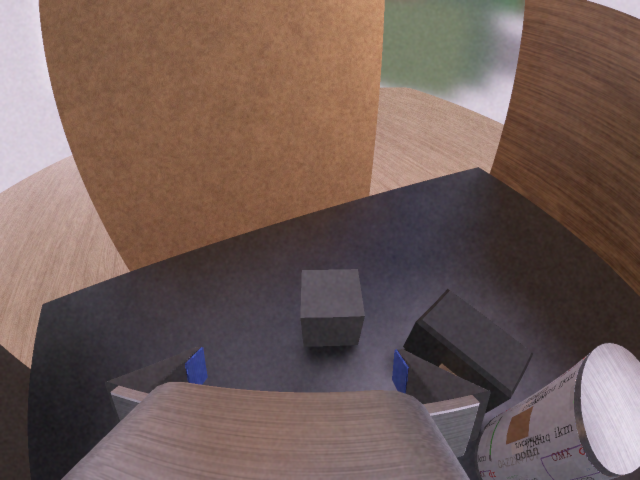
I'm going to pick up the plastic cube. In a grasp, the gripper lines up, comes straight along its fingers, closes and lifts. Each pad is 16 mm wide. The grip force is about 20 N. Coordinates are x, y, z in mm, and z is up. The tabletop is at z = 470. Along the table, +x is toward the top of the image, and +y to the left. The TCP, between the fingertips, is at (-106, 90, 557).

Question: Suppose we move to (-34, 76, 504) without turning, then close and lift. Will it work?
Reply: Yes.

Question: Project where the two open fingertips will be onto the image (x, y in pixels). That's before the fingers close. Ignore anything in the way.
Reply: (267, 306) and (382, 305)

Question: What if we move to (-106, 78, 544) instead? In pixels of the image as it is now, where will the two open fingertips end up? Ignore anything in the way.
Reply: (235, 375) and (409, 373)

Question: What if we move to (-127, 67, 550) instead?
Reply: (251, 414) and (441, 404)

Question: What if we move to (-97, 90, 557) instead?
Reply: (209, 346) and (390, 347)

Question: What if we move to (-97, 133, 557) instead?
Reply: (139, 337) and (299, 351)

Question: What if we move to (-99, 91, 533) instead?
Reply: (221, 369) and (380, 371)

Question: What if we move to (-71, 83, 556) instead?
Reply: (232, 305) and (395, 304)

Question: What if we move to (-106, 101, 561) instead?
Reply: (182, 356) and (370, 363)

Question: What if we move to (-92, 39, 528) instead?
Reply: (313, 365) and (457, 353)
